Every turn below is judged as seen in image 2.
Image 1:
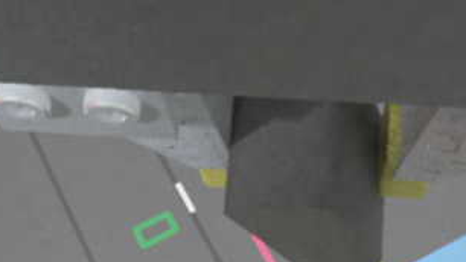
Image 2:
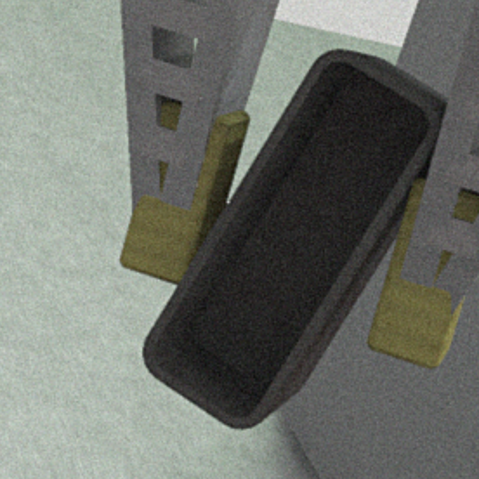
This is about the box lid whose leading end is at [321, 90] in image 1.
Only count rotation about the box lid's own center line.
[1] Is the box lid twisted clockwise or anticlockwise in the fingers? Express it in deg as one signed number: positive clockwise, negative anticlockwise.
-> 15

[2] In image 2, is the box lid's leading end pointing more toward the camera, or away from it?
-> toward

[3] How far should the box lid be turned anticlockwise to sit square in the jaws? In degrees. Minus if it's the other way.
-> 15
